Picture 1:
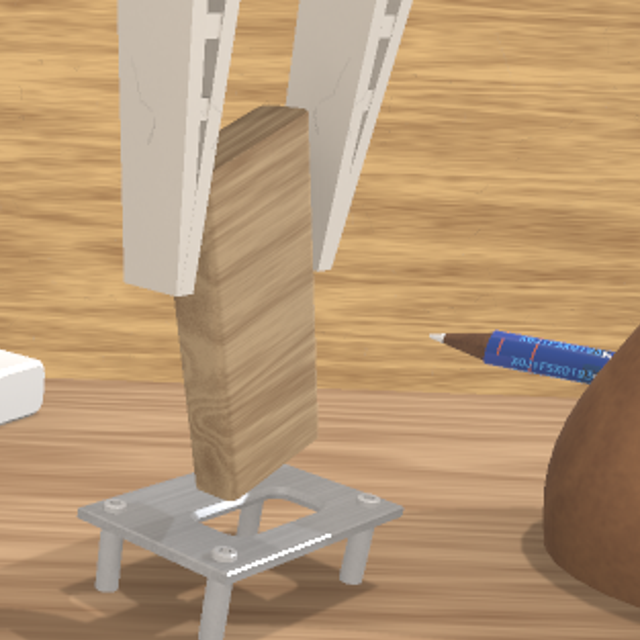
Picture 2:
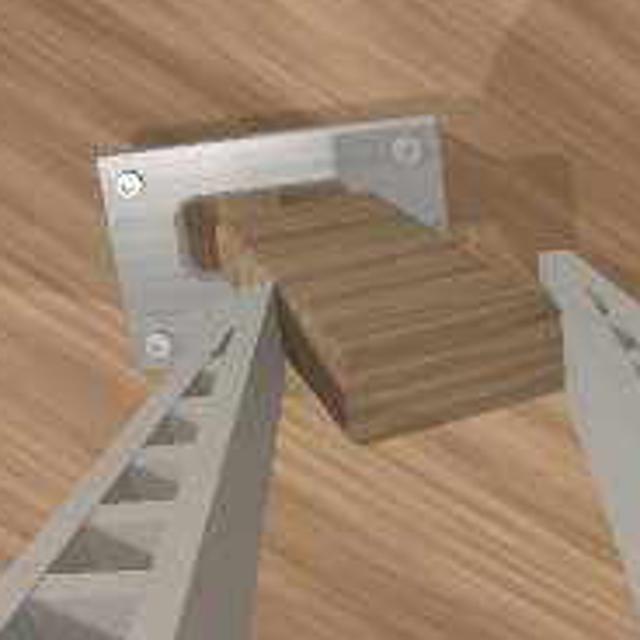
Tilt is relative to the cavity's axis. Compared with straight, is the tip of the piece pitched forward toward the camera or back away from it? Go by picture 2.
The tip is pitched back away from the camera.

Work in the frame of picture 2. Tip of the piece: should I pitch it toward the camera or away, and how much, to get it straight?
Toward, 6°

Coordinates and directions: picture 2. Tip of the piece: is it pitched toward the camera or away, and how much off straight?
Away, 6°

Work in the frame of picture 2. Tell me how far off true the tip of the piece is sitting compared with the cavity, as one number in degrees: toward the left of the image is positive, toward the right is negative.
18°

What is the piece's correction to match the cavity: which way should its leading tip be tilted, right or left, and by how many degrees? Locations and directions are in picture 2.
Right, 18 degrees

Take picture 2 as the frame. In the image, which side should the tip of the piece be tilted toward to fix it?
Right

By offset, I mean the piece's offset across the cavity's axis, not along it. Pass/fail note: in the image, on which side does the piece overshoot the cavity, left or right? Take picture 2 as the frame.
Right

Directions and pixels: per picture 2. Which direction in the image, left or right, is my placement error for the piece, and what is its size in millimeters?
Right, 5.5 mm

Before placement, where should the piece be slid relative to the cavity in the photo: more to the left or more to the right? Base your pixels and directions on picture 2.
It should be slid more to the left.

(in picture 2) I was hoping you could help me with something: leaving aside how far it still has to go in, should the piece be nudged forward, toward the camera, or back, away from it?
back

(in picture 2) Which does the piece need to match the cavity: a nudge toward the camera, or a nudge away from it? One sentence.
It needs a nudge away from the camera.
